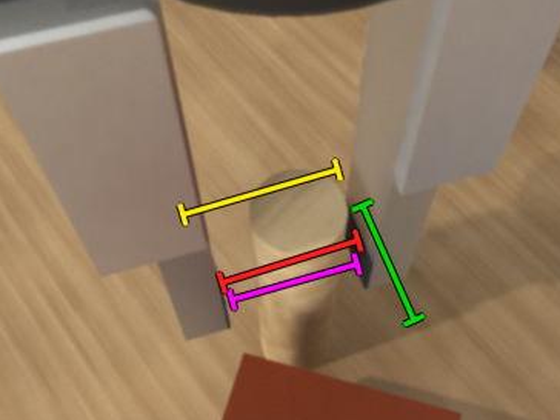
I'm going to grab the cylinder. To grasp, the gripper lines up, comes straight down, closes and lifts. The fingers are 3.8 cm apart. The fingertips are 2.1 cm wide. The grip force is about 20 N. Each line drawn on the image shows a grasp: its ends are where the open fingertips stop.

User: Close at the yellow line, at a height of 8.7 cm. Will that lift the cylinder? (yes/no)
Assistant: no
